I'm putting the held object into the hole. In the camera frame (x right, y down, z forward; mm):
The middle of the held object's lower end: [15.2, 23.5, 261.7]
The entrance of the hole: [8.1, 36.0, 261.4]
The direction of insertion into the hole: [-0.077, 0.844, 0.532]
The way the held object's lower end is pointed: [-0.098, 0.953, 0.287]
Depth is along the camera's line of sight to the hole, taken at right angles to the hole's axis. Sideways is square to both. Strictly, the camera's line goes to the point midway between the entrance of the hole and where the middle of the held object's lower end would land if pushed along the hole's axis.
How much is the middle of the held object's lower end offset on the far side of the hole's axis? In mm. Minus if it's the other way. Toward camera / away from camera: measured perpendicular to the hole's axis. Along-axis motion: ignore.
+8
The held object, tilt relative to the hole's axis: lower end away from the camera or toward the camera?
Toward
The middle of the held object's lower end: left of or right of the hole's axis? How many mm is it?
Right, 5 mm
